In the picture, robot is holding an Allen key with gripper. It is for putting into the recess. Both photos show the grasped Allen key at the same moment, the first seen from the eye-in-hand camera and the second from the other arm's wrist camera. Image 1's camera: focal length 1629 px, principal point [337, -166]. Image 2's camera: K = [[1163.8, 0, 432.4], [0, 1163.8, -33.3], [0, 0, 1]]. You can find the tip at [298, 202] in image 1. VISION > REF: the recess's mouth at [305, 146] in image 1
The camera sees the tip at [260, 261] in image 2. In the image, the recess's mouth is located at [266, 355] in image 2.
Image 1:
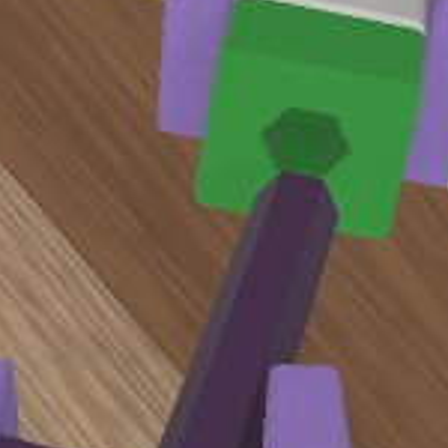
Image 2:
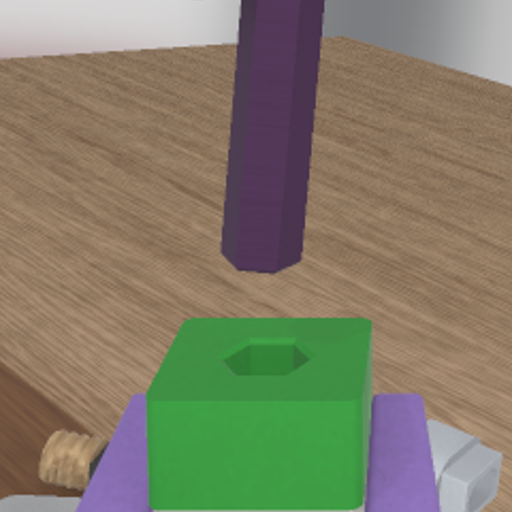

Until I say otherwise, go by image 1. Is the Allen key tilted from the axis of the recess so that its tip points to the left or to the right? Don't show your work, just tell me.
right
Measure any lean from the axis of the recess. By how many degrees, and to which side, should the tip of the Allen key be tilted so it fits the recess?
5.6° to the left
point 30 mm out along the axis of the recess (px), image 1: [265, 368]
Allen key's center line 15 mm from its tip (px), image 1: [261, 311]
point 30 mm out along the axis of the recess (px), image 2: [261, 44]
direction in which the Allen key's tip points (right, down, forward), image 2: [-0.10, 0.99, 0.11]
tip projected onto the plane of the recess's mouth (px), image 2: [262, 359]
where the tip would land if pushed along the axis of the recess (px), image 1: [309, 140]
